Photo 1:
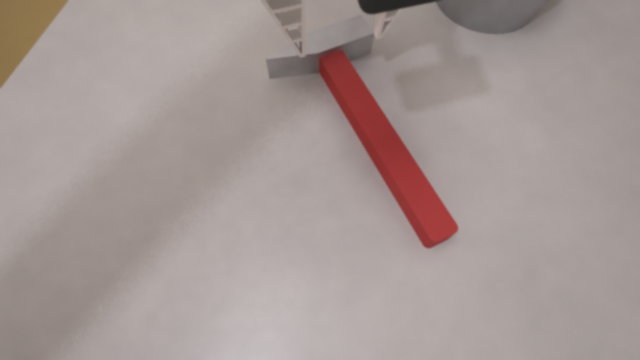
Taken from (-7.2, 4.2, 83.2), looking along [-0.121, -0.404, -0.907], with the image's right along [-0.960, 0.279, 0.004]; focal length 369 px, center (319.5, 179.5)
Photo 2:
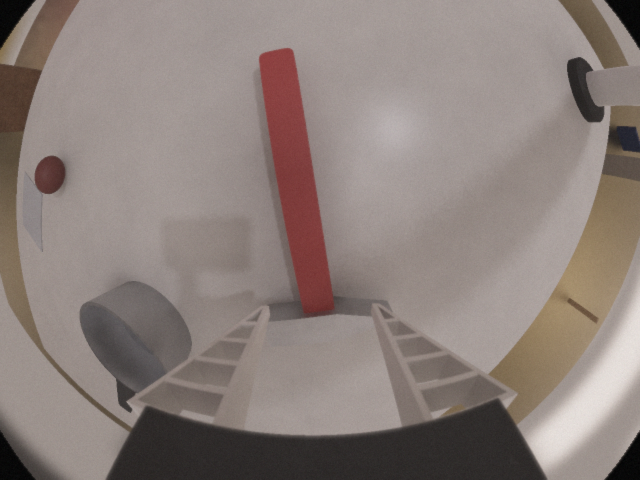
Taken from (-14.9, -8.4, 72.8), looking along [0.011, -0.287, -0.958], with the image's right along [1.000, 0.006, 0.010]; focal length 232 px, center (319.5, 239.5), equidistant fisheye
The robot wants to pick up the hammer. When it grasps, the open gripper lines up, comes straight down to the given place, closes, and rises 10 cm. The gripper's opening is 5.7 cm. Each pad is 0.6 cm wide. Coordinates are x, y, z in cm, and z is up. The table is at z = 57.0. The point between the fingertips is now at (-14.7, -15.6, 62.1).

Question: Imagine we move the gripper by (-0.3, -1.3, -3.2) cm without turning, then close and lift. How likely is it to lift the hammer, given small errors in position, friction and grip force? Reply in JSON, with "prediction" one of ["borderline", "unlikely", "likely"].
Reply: {"prediction": "borderline"}
